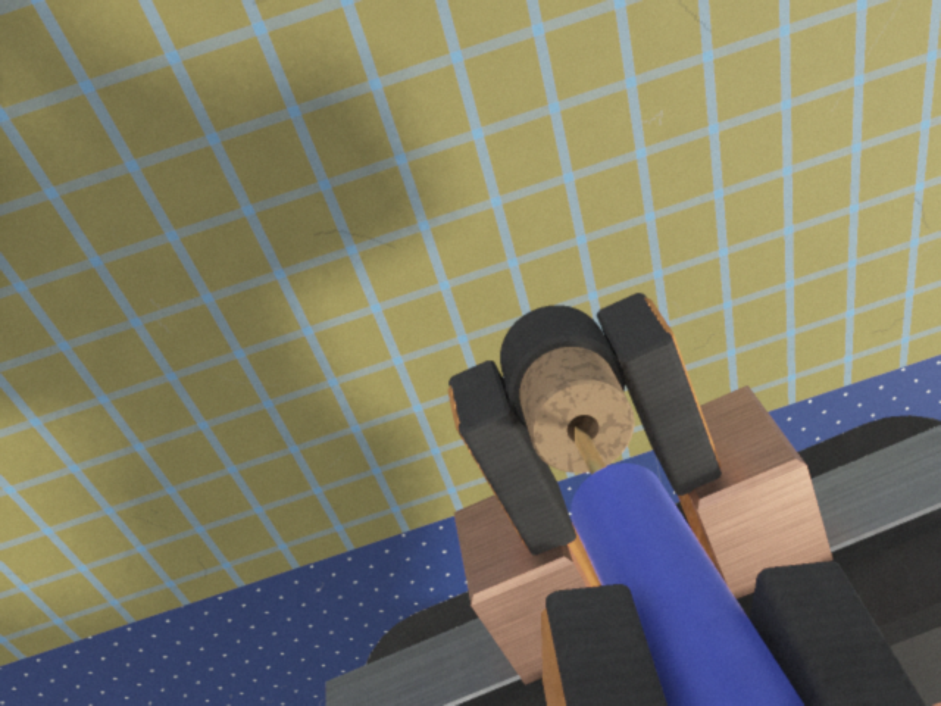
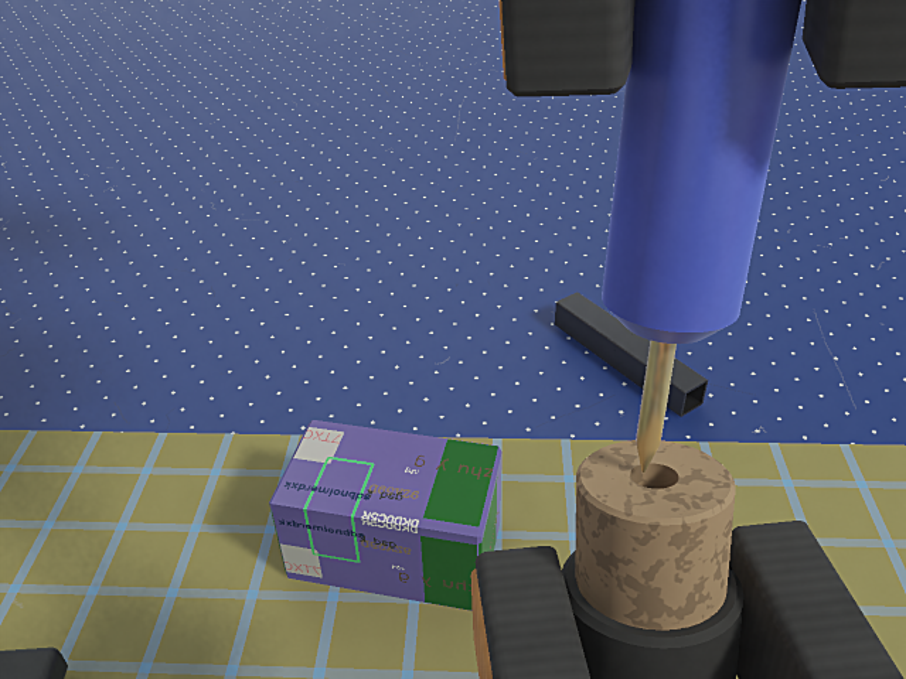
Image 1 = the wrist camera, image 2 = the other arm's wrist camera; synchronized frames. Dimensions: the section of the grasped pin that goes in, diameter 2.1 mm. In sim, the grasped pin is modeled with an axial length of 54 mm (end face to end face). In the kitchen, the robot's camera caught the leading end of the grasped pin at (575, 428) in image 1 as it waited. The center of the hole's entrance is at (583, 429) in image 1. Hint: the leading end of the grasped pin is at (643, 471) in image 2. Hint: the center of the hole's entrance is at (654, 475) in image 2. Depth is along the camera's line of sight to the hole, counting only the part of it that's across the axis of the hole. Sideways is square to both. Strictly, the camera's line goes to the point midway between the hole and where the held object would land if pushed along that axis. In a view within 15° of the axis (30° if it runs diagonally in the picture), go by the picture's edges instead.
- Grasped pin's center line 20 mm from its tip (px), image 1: (626, 521)
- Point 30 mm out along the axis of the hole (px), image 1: (641, 573)
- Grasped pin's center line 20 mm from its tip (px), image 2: (675, 263)
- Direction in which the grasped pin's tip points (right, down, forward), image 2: [-0.02, 0.89, 0.46]
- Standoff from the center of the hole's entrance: 0.2 mm
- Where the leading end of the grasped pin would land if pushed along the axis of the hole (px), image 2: (643, 472)
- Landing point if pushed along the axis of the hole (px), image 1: (575, 427)
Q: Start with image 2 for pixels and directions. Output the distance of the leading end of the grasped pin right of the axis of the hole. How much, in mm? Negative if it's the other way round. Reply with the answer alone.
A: -1.0
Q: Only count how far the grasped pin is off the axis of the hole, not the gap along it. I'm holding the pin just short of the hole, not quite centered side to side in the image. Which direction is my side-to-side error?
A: Leftward.
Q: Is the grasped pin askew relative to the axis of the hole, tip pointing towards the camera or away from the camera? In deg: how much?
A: 4° away
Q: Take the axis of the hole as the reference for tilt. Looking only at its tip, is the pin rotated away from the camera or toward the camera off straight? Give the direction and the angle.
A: Away from the camera, 4°
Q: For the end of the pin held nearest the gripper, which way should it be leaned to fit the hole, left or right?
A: left
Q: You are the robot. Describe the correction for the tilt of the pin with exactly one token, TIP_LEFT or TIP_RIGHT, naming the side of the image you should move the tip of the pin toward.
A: TIP_RIGHT
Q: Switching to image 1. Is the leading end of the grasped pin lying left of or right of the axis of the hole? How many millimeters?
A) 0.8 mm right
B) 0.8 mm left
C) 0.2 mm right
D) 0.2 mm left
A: B
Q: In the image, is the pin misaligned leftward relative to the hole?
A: Yes
